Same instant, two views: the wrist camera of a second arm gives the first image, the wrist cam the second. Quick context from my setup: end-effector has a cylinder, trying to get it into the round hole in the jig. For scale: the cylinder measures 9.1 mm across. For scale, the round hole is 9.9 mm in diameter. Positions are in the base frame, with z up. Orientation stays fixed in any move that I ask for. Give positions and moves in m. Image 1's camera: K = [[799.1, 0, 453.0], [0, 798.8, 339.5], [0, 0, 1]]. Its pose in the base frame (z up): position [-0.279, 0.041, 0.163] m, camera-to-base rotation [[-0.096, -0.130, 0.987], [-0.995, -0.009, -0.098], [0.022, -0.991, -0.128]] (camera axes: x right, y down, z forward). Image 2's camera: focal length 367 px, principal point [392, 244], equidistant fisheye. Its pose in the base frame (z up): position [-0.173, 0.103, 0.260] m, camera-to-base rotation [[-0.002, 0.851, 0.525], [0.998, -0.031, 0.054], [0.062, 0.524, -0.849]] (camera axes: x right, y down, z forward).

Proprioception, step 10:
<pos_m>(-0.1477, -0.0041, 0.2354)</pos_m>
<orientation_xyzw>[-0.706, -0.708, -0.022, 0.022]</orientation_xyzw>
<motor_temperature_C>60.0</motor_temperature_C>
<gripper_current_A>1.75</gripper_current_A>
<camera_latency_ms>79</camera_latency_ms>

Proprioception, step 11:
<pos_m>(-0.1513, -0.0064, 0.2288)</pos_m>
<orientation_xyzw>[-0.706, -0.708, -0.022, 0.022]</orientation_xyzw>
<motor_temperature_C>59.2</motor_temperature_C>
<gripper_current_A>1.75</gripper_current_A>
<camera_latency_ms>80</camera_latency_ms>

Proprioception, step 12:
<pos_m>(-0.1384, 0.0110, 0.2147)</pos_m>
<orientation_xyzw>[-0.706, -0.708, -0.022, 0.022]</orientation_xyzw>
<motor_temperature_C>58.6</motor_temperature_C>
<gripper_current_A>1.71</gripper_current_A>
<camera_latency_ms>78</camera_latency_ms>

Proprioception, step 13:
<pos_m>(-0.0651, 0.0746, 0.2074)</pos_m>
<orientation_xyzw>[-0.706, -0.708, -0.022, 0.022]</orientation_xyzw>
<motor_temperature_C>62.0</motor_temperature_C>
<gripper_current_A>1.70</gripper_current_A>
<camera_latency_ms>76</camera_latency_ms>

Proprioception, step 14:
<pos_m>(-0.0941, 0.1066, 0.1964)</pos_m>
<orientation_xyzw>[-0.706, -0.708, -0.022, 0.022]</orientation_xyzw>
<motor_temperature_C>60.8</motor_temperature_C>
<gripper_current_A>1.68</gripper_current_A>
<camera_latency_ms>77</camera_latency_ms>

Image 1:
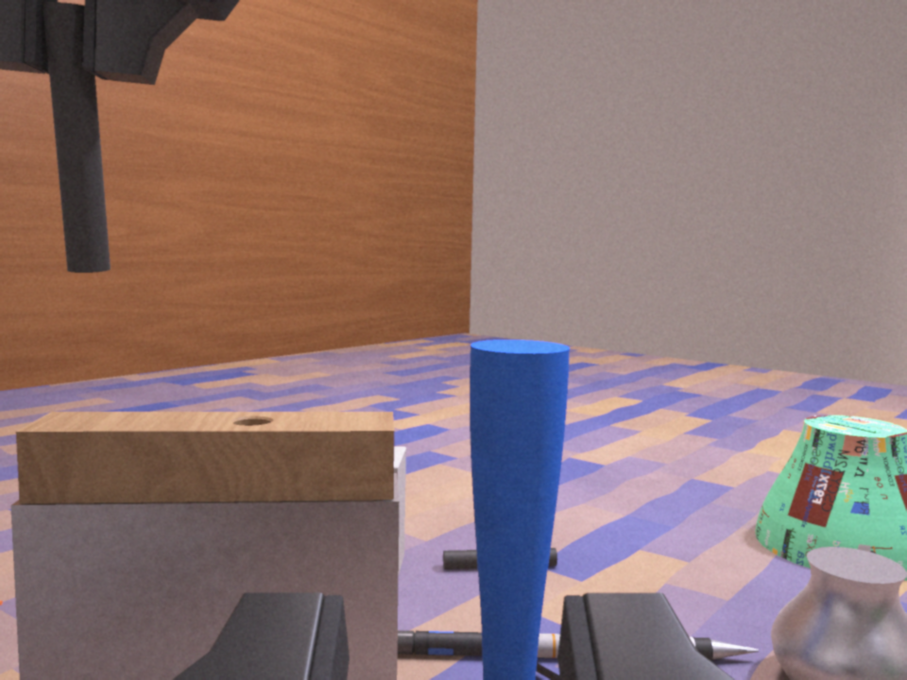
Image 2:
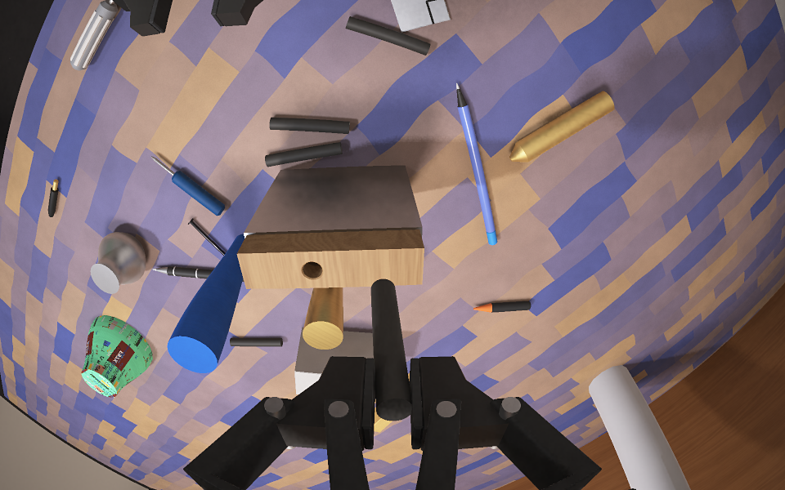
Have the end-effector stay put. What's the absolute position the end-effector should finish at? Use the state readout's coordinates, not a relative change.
(-0.0941, 0.1066, 0.1964)
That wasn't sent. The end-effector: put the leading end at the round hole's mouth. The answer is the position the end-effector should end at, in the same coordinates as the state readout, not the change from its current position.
(-0.0752, 0.0734, 0.1567)
